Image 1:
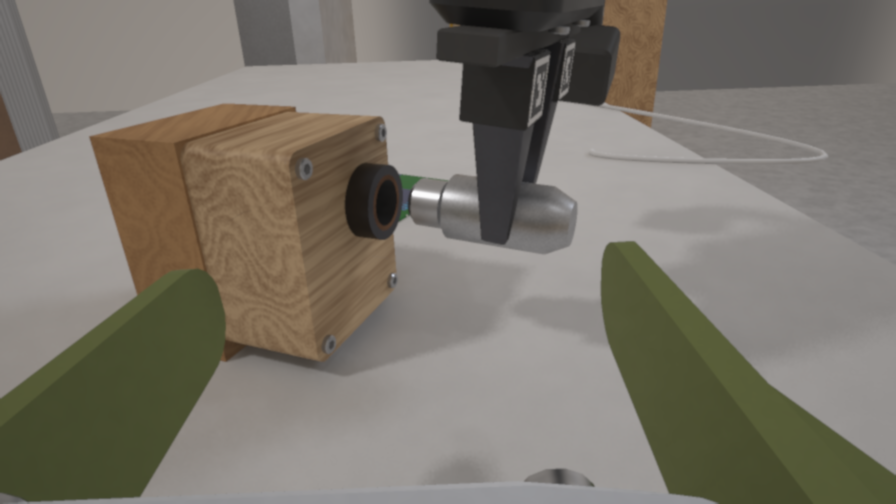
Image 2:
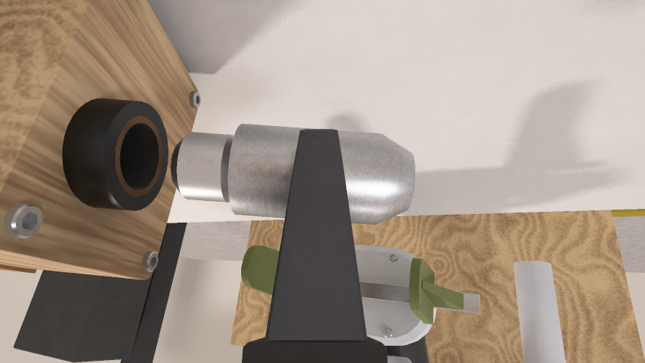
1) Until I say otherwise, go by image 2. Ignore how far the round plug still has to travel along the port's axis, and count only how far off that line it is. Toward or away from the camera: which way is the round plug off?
Toward the camera

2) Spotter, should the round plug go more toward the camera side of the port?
No

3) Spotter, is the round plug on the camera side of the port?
Yes

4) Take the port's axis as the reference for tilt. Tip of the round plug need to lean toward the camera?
No

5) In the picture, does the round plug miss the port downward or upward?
It misses downward in the picture.

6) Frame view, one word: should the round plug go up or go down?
up

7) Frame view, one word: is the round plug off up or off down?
down
